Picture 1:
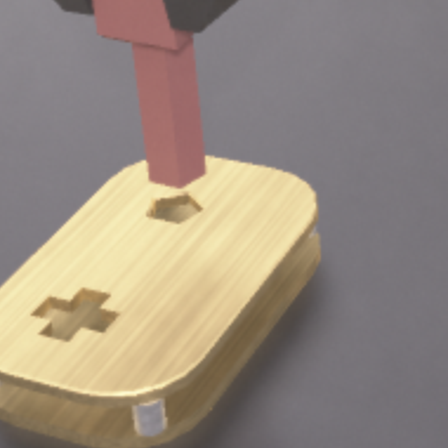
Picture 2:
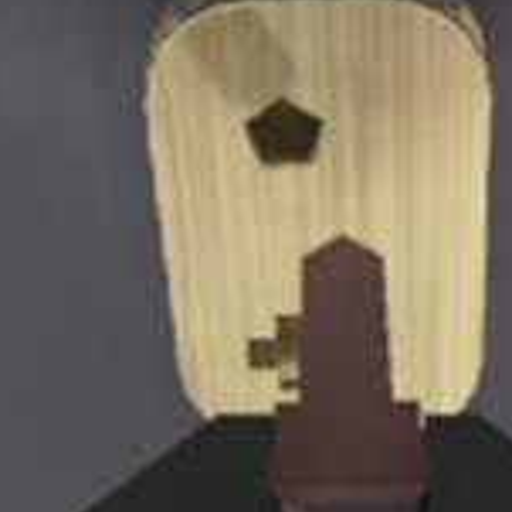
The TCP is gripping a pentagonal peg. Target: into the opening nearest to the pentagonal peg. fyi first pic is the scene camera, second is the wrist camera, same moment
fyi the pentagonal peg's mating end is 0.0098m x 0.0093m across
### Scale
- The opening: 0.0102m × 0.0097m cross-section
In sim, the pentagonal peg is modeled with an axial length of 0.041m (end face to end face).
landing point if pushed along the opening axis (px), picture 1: (184, 240)
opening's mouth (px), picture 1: (175, 206)
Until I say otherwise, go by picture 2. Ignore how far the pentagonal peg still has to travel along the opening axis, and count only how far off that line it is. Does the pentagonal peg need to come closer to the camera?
Yes.
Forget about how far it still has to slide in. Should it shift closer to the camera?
Yes
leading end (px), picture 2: (342, 267)
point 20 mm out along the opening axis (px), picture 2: (278, 238)
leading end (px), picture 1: (176, 173)
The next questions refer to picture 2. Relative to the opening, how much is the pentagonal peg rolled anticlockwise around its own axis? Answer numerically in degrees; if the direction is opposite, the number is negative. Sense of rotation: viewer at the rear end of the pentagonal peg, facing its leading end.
-2
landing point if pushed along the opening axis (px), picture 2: (342, 197)
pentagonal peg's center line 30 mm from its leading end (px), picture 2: (347, 461)
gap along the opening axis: 13.8 mm
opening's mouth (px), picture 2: (283, 137)
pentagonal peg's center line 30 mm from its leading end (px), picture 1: (158, 14)
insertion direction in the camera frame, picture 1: [0.07, 0.82, 0.56]
